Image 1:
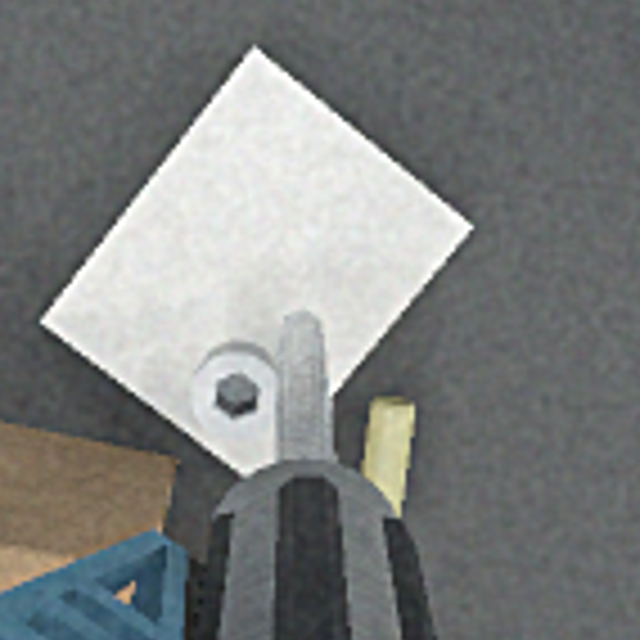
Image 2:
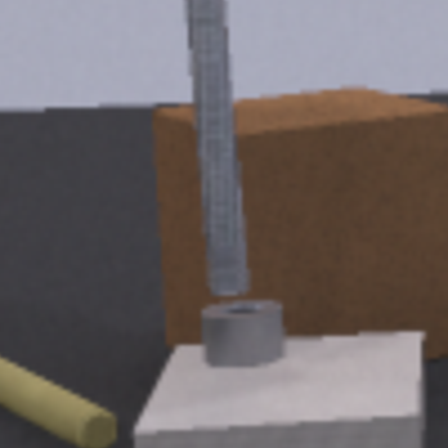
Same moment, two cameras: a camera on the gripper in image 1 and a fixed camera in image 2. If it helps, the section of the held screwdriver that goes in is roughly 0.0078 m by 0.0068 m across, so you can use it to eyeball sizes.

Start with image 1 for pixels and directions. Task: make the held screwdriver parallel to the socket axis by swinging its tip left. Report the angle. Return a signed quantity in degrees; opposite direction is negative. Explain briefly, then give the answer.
Tip at [301, 328]
50 mm back along its center line: [303, 429]
If it were straight, that would be at [308, 406]
The difference has a component of 5.1 px left
At about 7.5 px/mm, that's 5.1 / 7.5 = 0.7 mm
Its rear end leans asin(0.7 / 50) = 1° that way, so its tip points right
Final answer: +1

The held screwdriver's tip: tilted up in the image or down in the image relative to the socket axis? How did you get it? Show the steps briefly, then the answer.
Tip at [301, 328]
50 mm back along its center line: [303, 429]
If it were straight, that would be at [308, 406]
The difference has a component of 23.5 px down in the image
At about 7.23 px/mm, that's 23.5 / 7.23 = 3.3 mm
Its rear end leans asin(3.3 / 50) = 4° that way, so its tip points up in the image
Final answer: up

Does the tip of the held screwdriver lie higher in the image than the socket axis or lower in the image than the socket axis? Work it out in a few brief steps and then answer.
Tip at [301, 328], socket at [236, 397]
Gap along the axis ≈ 7.6 mm
Pushed straight in, it lands at [300, 320]
Its miss has a component of 77.0 px up in the image
Scale that way ≈ 5.3 px/mm
Offset = 77.0 / 5.3 = 14.5 mm
Final answer: higher
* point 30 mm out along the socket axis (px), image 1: [229, 447]
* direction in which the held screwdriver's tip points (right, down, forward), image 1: [0.01, -0.26, 0.97]
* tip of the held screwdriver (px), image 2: [229, 293]
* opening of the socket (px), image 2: [241, 309]
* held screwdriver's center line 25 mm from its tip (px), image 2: [219, 169]
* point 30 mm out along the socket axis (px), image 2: [233, 167]
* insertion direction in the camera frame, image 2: [0.04, 0.99, 0.10]
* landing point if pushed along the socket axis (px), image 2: [232, 330]

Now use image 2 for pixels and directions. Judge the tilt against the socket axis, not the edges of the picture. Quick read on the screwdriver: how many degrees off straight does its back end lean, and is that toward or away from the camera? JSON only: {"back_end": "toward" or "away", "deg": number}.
{"back_end": "away", "deg": 4}

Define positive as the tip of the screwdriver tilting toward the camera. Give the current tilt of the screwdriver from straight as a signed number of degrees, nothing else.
4
